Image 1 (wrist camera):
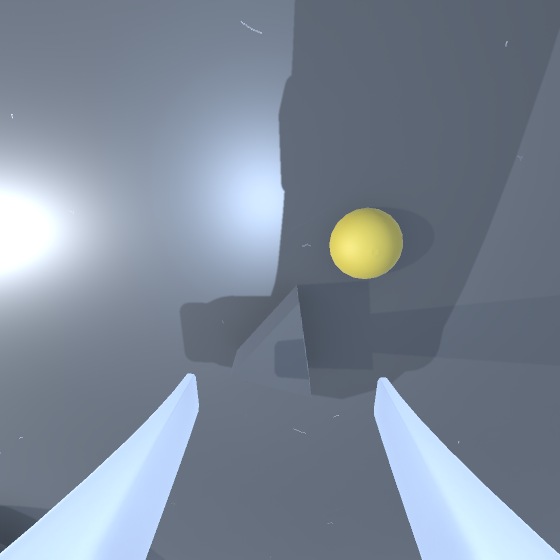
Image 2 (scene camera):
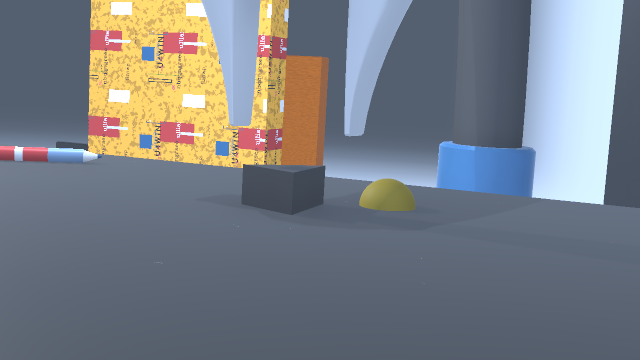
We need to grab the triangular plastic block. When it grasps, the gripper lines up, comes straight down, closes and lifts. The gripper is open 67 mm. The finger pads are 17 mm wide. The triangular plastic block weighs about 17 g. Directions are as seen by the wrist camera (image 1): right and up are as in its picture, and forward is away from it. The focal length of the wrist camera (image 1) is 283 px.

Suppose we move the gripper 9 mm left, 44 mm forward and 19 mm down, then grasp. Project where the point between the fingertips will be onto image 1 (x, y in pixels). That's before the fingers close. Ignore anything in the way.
[266, 396]

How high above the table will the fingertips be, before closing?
6 mm

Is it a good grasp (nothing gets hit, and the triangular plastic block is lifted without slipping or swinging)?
No.
